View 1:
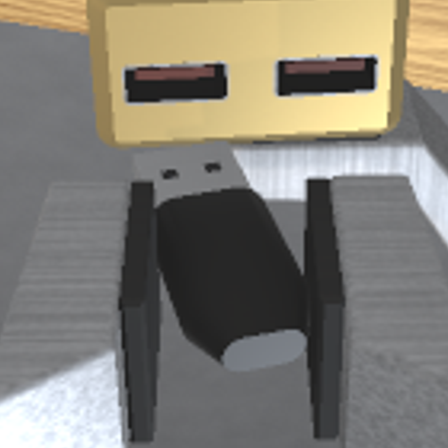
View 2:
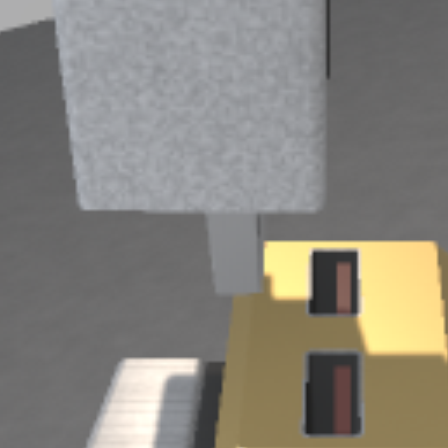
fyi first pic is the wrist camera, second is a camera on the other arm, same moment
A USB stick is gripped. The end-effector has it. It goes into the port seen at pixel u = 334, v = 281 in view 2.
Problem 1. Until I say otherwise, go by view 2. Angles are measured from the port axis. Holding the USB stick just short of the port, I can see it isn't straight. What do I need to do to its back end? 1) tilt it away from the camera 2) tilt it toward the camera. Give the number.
1
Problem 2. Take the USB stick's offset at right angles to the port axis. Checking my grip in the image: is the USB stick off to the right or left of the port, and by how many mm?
Left, 9.1 mm
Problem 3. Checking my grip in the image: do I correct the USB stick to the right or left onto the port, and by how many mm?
Right, 9.1 mm
